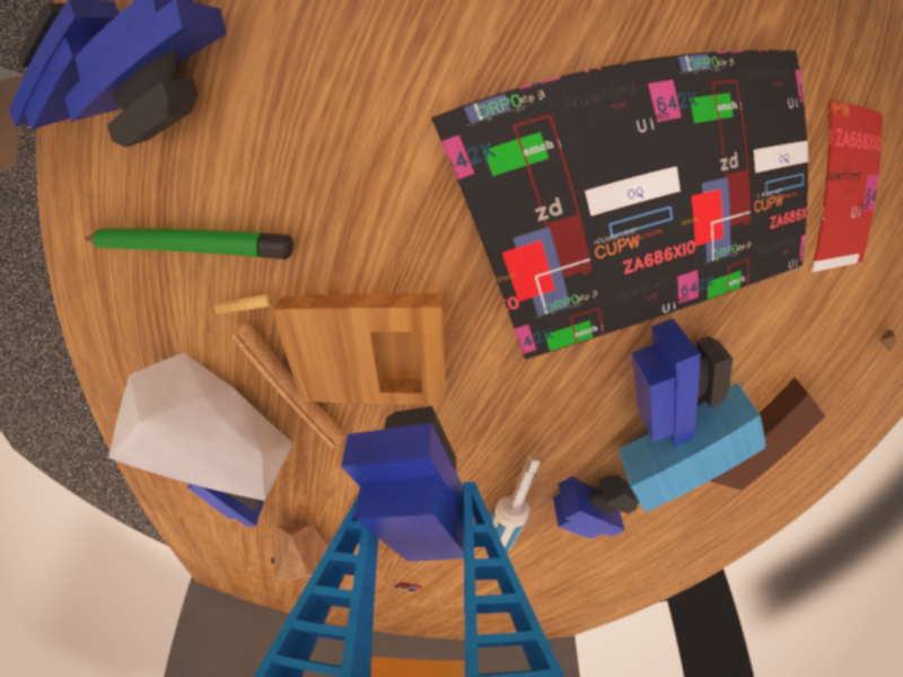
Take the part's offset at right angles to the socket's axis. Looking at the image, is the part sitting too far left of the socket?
No
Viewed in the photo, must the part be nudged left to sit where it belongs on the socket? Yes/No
Yes
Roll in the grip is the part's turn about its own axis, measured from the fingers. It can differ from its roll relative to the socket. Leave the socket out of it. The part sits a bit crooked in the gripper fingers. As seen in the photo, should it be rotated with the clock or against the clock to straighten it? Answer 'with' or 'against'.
with
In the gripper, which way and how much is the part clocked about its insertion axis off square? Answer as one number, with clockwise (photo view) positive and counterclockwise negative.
-15°
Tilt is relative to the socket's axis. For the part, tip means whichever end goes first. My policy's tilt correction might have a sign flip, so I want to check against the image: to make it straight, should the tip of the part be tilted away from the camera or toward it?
The tip should be tilted away from the camera.
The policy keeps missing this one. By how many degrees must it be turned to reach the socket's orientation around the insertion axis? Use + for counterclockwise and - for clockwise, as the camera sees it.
-15°
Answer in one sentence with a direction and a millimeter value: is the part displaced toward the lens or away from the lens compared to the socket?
It is displaced 11.3 mm away from the lens.
